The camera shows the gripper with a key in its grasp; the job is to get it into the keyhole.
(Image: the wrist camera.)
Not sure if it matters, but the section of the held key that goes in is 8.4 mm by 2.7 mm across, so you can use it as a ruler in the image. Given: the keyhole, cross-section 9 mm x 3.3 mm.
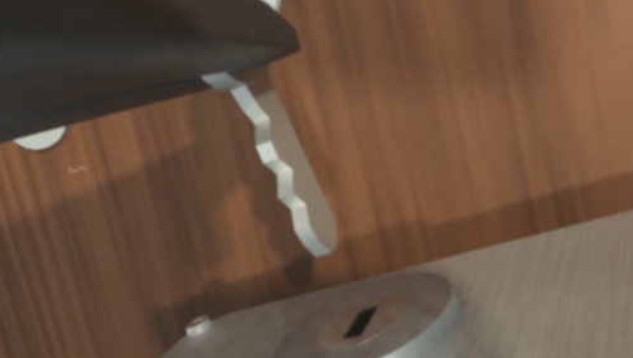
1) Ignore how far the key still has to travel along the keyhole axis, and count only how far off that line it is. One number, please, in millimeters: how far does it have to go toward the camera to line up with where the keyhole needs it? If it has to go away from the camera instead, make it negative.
+4.3 mm
